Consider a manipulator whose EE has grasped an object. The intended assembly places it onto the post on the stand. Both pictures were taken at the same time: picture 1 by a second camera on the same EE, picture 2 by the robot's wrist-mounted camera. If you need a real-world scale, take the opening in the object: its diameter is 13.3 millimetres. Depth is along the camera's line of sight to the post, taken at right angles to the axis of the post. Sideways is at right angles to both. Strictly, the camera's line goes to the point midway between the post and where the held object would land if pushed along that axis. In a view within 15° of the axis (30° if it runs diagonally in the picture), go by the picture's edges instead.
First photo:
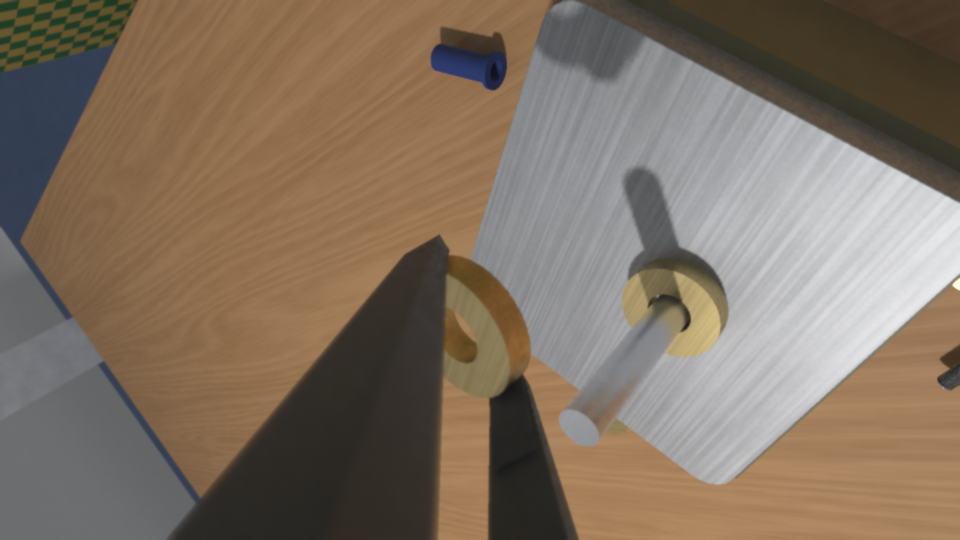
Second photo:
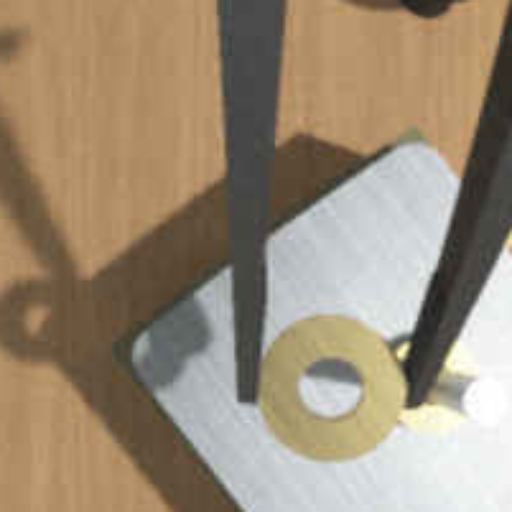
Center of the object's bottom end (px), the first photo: (475, 319)
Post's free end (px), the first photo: (578, 428)
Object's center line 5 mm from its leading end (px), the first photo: (459, 331)
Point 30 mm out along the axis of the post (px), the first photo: (506, 519)
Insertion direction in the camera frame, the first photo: [0.60, -0.47, 0.65]
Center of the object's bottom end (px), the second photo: (330, 385)
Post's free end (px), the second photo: (486, 401)
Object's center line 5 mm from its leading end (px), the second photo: (331, 389)
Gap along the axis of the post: 13 mm
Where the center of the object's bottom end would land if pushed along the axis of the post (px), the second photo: (324, 380)
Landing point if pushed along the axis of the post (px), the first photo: (512, 287)

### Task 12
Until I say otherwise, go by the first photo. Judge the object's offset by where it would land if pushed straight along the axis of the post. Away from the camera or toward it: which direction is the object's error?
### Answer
Toward the camera.

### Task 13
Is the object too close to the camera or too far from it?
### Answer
Too close

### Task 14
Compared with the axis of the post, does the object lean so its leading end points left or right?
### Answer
Right

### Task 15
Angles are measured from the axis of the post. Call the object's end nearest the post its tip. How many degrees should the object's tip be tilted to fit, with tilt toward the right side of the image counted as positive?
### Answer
-5°

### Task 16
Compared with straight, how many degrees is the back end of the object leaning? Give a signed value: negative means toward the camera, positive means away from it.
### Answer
+3°
